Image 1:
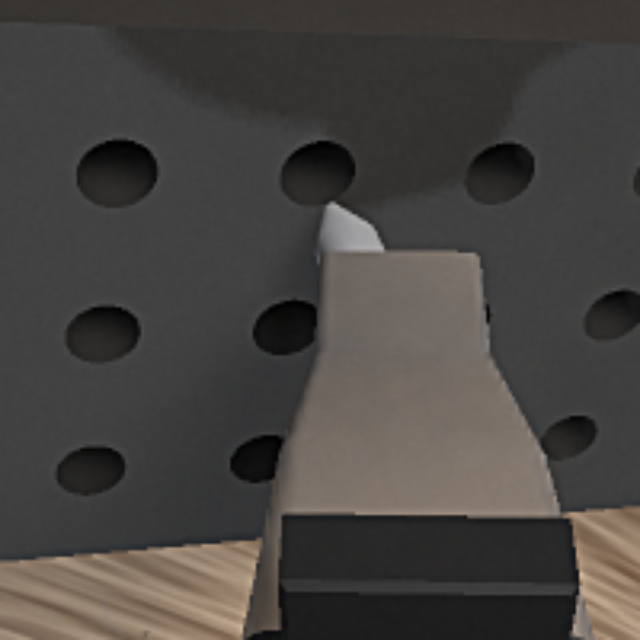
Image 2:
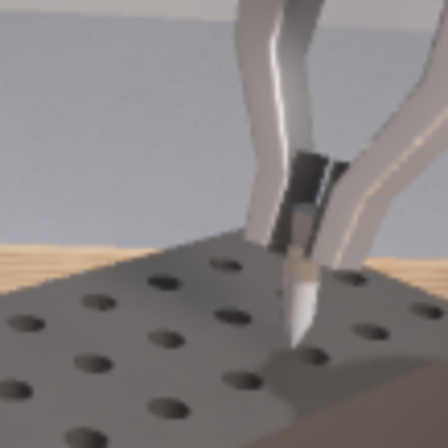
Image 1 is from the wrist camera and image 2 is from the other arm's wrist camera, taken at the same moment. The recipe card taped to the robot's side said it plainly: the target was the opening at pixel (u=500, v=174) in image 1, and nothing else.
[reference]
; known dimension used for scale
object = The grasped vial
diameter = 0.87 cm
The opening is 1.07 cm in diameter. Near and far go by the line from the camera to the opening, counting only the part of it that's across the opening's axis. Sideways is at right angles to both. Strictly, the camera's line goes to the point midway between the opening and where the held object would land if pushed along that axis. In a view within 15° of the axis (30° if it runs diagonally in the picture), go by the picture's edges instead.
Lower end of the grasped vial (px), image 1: (331, 209)
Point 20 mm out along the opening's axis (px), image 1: (552, 258)
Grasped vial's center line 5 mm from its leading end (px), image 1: (340, 232)
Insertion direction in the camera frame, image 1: [-0.26, -0.61, 0.75]
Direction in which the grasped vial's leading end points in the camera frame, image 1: [-0.27, -0.64, 0.72]
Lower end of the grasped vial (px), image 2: (292, 343)
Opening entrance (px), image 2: (242, 380)
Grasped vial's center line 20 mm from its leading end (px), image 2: (302, 274)
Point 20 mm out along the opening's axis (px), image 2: (255, 309)
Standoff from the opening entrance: 1.9 mm
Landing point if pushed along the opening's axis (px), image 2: (291, 350)
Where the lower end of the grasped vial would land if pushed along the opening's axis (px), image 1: (327, 201)
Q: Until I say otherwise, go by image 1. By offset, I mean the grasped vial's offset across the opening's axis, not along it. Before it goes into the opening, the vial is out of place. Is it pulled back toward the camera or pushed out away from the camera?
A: Pulled back
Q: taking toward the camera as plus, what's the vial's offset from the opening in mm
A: +10.4 mm
